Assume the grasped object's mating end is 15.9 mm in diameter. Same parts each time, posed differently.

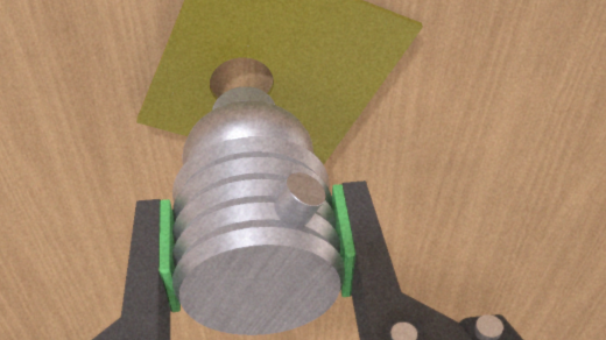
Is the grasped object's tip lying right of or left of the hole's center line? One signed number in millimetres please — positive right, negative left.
0.0
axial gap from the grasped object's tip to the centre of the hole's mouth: 10.1 mm

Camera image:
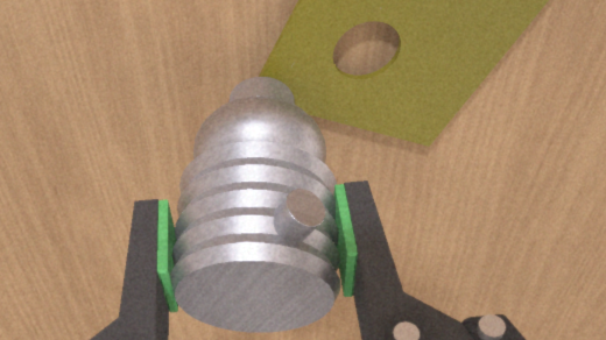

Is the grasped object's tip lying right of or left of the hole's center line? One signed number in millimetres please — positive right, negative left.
-27.5
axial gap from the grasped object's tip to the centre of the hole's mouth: 3.5 mm

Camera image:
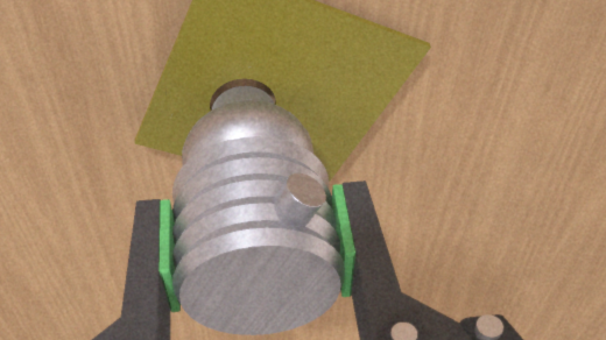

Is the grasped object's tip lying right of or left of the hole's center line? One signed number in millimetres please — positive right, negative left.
0.0
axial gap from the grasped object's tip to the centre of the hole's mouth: 1.3 mm

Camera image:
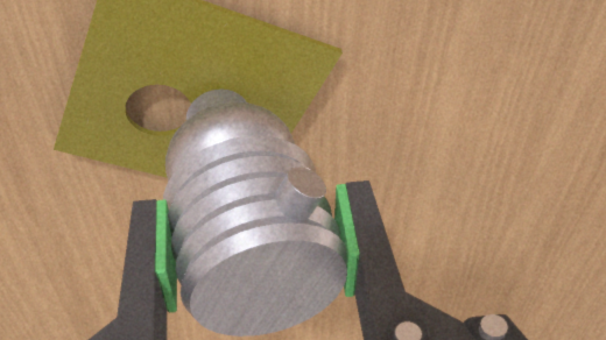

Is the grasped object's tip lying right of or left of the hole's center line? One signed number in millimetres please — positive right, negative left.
14.4
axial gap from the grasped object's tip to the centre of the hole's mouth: 1.5 mm

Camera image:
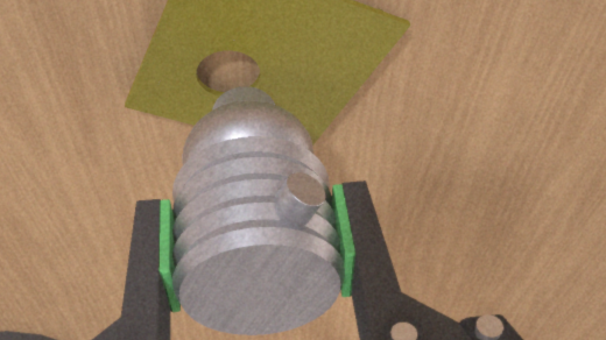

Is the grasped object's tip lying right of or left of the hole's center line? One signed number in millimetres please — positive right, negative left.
3.7
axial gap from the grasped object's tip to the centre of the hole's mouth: 12.8 mm

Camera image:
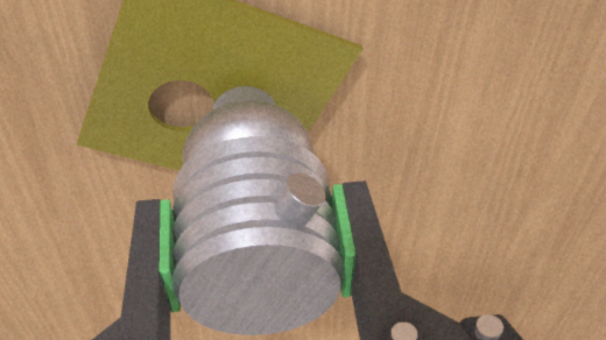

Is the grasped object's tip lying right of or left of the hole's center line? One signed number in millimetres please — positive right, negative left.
15.8
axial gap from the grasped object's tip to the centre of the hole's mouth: 3.8 mm

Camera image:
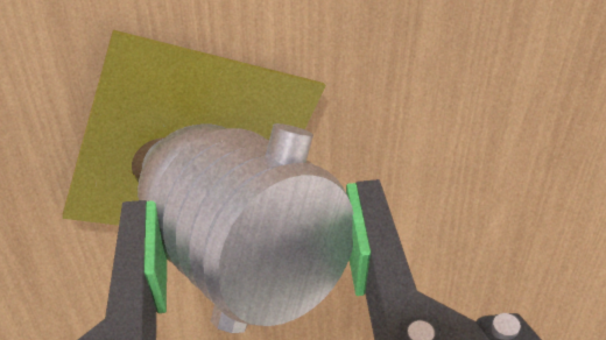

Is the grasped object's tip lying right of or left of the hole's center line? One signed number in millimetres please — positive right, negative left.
1.5
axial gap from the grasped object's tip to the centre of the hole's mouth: 4.0 mm
